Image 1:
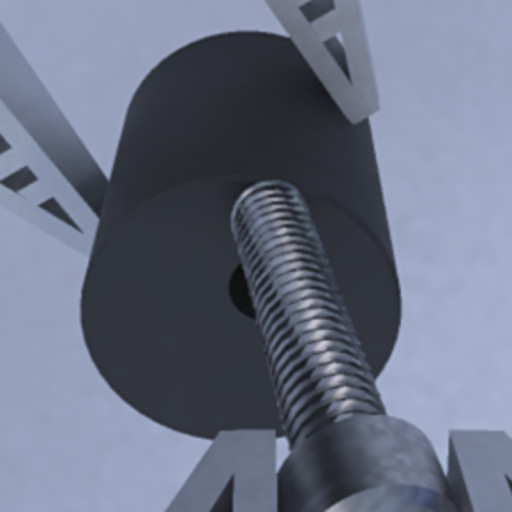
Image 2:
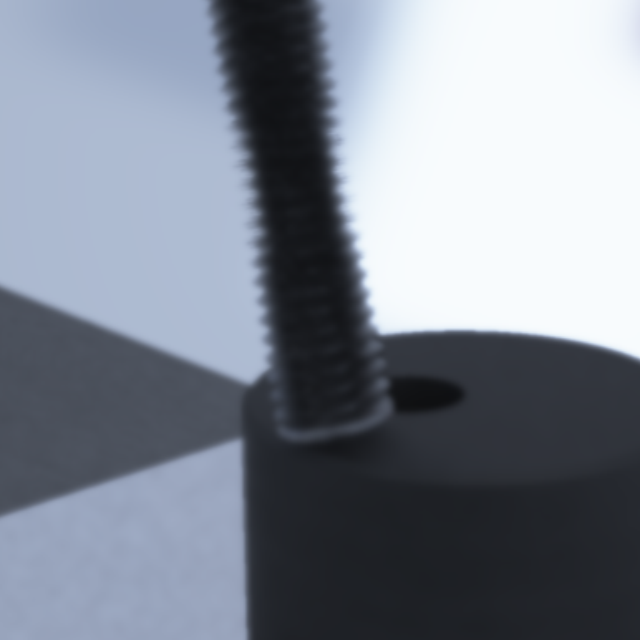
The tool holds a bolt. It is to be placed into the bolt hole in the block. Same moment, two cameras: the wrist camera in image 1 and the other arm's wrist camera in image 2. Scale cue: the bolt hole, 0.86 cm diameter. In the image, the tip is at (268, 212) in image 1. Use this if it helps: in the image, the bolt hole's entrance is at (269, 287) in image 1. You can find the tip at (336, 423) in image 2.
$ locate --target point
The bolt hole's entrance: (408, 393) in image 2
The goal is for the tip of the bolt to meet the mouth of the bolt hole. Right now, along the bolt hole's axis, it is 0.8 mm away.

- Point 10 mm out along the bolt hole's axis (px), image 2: (407, 262)
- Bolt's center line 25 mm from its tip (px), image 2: (273, 52)
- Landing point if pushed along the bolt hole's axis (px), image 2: (336, 435)
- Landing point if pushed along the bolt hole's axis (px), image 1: (268, 207)
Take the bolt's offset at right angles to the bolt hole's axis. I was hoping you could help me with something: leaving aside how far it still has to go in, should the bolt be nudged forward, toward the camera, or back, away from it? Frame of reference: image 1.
back
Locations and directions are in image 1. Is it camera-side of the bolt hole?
Yes.
